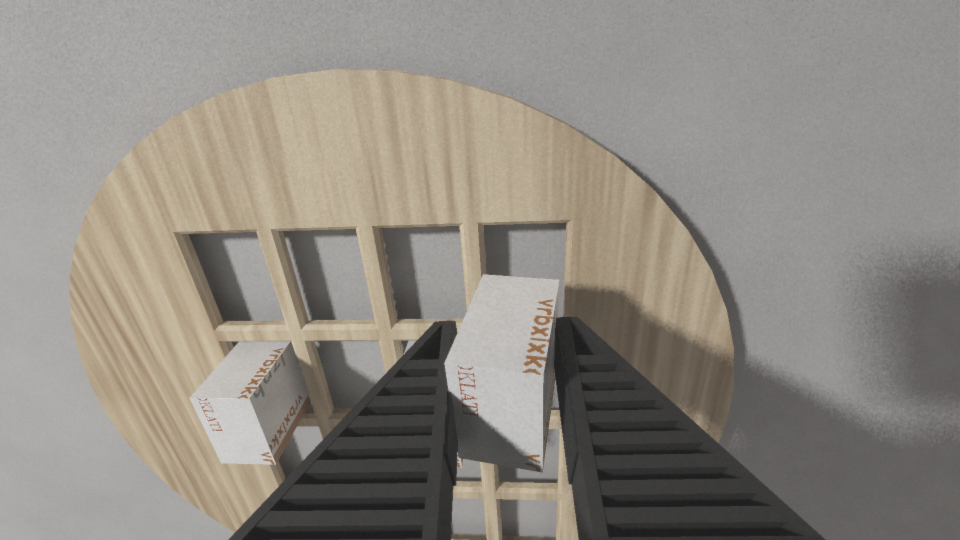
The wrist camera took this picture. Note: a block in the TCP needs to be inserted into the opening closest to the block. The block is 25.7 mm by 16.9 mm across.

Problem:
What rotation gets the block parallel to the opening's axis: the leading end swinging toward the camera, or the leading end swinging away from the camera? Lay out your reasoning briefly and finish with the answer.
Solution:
Leading end at (521, 323)
20 mm back along its center line: (505, 385)
If it were straight, that would be at (523, 382)
The difference has a component of 4.5 px away from the camera
At about 3.88 px/mm, that's 4.5 / 3.88 = 1.2 mm
Its rear end leans asin(1.2 / 20) = 3° that way, so its leading end points toward the camera
Answer: Away
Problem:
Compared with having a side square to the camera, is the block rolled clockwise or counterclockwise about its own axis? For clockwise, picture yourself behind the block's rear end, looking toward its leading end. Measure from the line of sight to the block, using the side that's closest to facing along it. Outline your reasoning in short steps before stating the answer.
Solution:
Across its leading end, its midline runs from (486, 319) to (558, 326)
Square to the camera, that would run from (486, 313) to (557, 332)
So it's rolled about 12° counterclockwise
Answer: Counterclockwise
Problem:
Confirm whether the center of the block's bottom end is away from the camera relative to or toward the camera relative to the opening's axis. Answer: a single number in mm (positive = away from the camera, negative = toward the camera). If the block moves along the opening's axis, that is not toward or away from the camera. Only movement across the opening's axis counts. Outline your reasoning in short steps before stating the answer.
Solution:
Leading end at (521, 323), opening at (525, 278)
Gap along the axis ≈ 17.0 mm
Pushed straight in, it lands at (520, 286)
Its miss has a component of 8.2 px away from the camera
Scale that way ≈ 3.26 px/mm
Offset = 8.2 / 3.26 = 2.5 mm
Answer: +2.5
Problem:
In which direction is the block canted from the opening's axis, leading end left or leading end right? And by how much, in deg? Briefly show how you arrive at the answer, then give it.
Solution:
Leading end at (521, 323)
20 mm back along its center line: (505, 385)
If it were straight, that would be at (523, 382)
The difference has a component of 17.8 px left
At about 5.1 px/mm, that's 17.8 / 5.1 = 3.5 mm
Its rear end leans asin(3.5 / 20) = 10° that way, so its leading end points right
Answer: Right, 10°
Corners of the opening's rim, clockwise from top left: (482, 226), (567, 224), (564, 324), (488, 325)
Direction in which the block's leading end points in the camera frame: [0.24, -0.52, 0.82]
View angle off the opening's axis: 29°
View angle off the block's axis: 40°
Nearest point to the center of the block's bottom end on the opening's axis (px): (527, 314)
